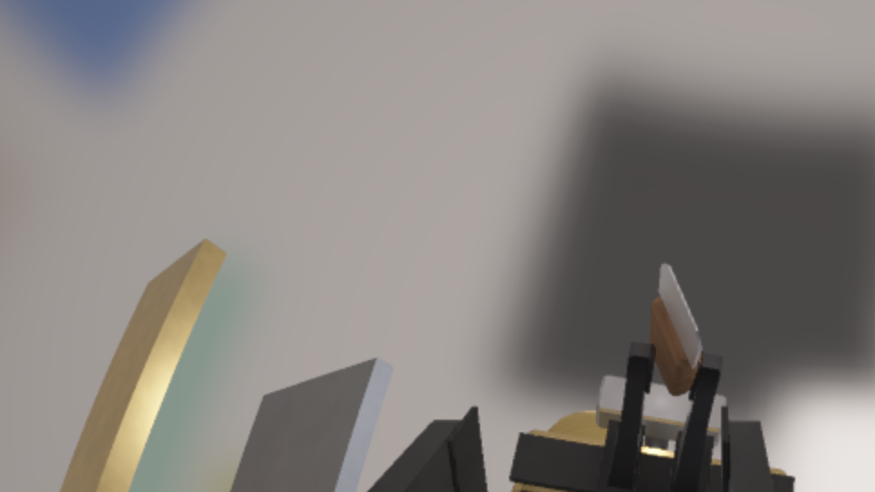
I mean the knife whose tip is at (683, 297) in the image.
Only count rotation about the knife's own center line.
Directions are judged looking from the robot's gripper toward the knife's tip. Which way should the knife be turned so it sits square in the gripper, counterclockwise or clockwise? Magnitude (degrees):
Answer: Counterclockwise, 32°

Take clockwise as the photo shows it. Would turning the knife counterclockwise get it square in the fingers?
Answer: No

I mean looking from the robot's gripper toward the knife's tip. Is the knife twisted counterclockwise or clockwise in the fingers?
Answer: Clockwise

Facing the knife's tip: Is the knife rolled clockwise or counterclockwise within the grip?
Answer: Counterclockwise
